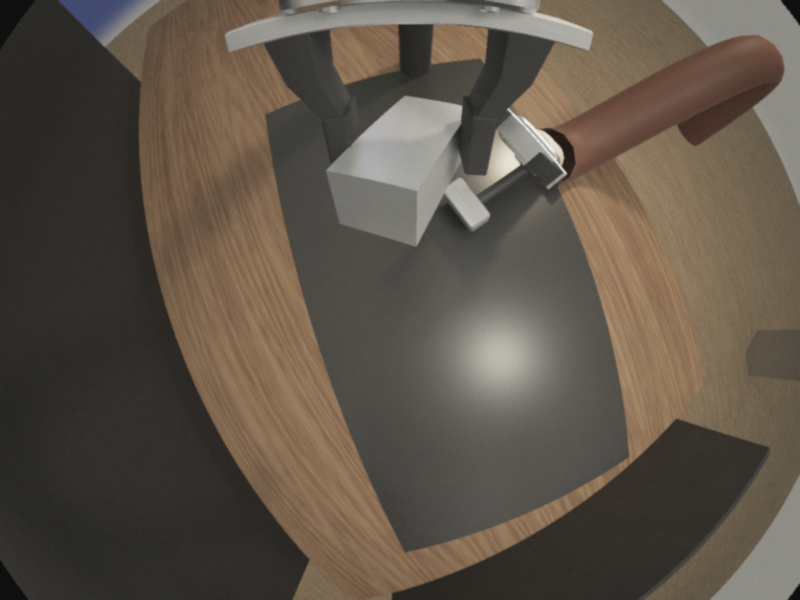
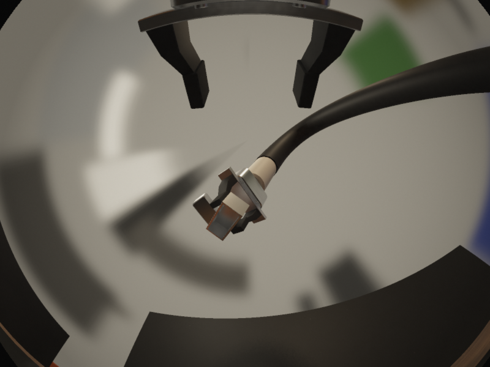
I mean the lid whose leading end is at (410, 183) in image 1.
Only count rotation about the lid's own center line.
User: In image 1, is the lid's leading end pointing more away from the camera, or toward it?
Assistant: away
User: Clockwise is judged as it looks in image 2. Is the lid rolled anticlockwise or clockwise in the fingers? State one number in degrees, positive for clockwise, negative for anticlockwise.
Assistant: -23
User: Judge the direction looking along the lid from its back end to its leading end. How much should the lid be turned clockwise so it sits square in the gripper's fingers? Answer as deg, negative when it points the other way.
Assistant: -23
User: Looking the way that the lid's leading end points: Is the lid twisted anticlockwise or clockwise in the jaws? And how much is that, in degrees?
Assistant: clockwise, 23 deg
